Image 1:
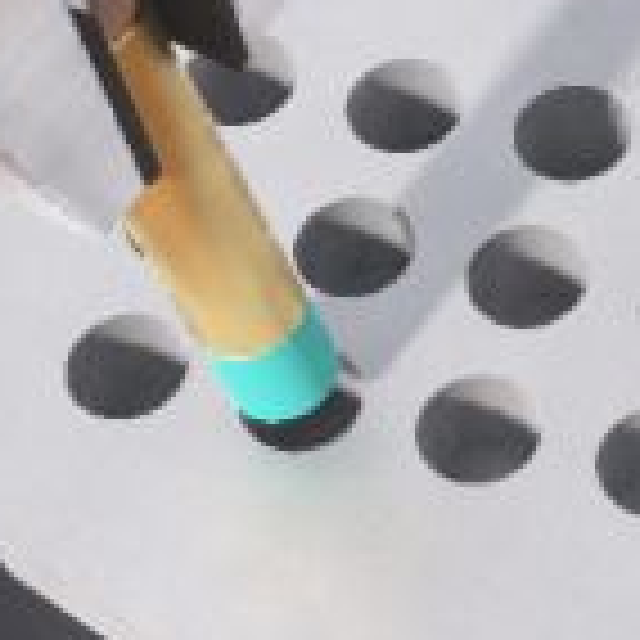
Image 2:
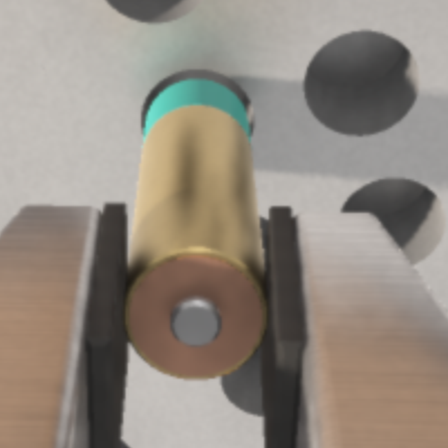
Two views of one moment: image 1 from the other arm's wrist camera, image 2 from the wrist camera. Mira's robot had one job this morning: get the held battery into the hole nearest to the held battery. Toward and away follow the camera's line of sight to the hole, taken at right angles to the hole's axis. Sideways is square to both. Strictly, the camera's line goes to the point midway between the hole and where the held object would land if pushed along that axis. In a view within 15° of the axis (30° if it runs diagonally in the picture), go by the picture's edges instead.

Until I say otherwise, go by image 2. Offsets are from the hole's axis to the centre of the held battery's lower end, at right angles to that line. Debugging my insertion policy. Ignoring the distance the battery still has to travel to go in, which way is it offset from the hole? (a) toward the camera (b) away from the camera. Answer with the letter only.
a
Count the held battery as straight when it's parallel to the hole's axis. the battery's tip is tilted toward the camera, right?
no
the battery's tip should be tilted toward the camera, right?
yes
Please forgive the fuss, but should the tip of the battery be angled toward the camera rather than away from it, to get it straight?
Yes
